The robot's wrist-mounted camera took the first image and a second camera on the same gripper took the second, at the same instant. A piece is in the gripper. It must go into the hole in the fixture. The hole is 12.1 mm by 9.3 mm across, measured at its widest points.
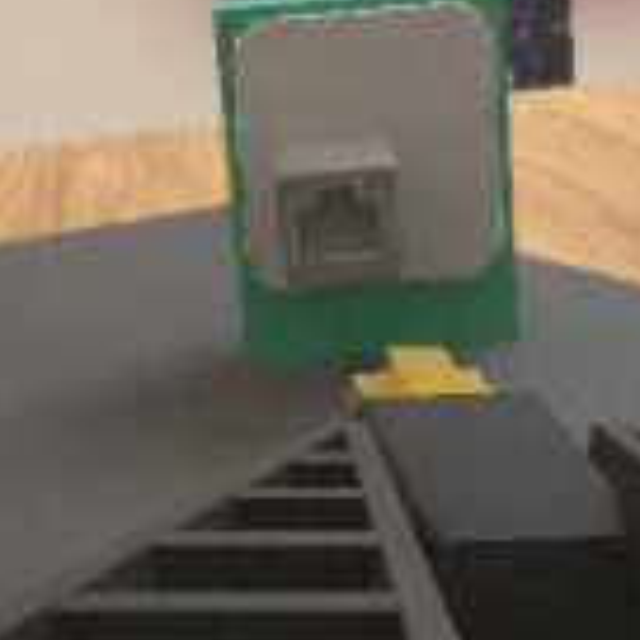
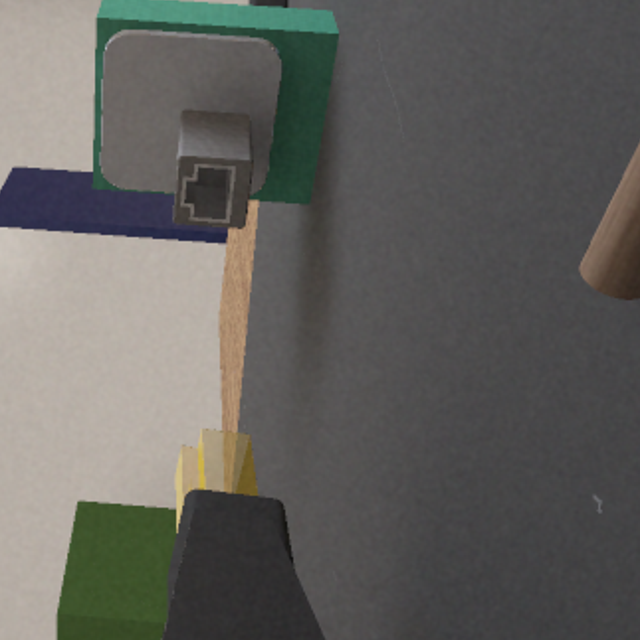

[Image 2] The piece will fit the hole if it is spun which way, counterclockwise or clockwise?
counterclockwise
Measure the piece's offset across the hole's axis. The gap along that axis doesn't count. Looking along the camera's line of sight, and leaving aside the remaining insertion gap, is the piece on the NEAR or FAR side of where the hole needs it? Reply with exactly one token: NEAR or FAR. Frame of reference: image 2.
NEAR
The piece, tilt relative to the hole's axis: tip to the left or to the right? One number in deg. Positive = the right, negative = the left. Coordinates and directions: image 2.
-3
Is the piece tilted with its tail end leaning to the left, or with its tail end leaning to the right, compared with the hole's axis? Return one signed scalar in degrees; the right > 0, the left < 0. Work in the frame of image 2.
3
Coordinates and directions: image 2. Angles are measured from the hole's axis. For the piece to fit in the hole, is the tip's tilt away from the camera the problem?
Yes
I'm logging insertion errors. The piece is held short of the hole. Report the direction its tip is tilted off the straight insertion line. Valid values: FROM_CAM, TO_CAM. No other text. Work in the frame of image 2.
FROM_CAM
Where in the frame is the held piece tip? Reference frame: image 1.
(413,406)
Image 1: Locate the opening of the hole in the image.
(340,228)
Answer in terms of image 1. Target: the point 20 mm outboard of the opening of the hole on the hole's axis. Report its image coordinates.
(346,257)
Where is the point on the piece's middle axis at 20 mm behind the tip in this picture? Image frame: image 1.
(458,482)
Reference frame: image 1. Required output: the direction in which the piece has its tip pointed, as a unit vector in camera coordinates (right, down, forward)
[-0.10, -0.36, 0.93]
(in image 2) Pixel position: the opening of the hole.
(212,193)
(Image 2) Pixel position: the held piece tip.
(217,463)
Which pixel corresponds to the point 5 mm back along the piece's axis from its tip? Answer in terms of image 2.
(219,487)
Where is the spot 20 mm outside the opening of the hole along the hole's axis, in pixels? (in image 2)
(212,241)
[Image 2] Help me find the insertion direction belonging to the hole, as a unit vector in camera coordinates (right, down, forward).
[0.07, -0.57, 0.82]
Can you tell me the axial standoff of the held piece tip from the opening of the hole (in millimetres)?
85.4 mm
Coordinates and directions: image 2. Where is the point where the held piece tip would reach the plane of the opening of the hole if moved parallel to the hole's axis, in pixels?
(216,180)
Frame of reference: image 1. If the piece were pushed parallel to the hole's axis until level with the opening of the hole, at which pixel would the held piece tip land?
(364,231)
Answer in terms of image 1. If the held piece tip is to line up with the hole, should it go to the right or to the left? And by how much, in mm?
Left, 3.3 mm
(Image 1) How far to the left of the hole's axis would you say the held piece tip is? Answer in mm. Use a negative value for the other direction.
-3.3
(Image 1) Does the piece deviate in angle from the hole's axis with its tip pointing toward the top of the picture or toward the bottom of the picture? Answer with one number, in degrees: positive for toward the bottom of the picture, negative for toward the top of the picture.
-2
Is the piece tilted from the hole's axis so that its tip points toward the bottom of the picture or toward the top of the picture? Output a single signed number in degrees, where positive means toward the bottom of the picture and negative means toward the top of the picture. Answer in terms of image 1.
-2
